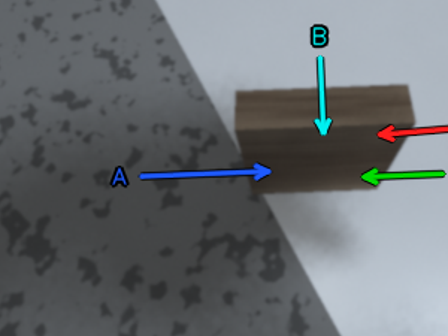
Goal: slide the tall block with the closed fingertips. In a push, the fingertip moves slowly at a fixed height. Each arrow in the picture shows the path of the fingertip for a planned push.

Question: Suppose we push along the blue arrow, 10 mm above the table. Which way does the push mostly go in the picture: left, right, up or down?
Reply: right

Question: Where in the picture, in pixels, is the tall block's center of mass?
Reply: (317, 148)

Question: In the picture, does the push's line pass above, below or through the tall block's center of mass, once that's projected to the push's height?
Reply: Through it

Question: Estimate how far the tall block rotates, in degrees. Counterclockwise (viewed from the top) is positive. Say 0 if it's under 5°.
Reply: 0
